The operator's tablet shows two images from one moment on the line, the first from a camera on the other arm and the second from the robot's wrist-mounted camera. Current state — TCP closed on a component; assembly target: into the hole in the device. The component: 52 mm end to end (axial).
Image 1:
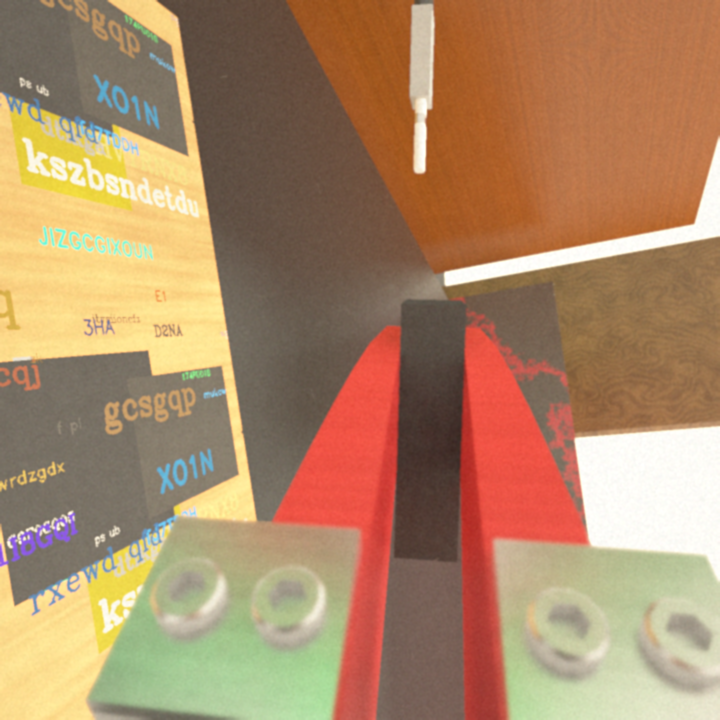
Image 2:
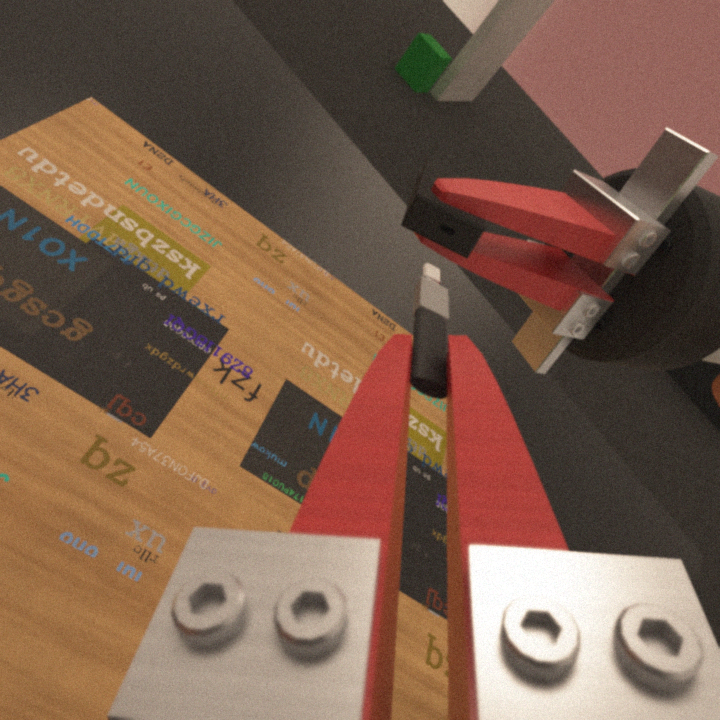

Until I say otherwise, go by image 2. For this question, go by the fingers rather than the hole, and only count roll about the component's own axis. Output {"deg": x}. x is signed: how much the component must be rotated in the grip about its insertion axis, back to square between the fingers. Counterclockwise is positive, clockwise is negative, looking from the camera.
{"deg": 29}
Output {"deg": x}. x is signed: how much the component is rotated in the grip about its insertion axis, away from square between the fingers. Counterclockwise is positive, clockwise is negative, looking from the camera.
{"deg": -29}
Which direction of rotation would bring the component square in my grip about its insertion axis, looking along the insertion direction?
Counterclockwise
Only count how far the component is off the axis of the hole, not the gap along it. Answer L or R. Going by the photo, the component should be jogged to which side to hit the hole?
R
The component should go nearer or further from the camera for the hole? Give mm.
Nearer, 2.5 mm.
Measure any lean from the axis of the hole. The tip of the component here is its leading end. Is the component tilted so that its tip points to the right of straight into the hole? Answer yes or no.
no
